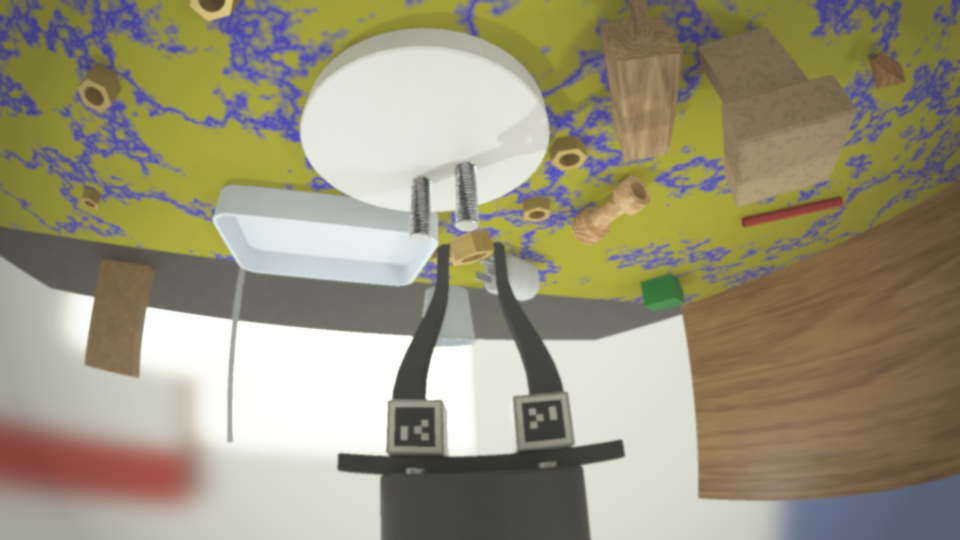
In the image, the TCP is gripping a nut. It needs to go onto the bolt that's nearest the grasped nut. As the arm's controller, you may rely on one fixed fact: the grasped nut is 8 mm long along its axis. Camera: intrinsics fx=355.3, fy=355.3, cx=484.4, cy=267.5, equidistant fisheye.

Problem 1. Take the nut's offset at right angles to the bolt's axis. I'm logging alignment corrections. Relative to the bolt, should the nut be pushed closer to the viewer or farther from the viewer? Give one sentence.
It should be pushed farther from the viewer.
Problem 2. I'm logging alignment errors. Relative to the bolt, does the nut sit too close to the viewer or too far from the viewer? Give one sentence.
It sits too close to the viewer.
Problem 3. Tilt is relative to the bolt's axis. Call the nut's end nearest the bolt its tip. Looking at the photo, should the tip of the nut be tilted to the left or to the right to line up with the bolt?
To the right.
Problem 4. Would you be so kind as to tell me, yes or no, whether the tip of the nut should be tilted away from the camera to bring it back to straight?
Yes
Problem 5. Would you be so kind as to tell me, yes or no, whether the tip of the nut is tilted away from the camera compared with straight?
No
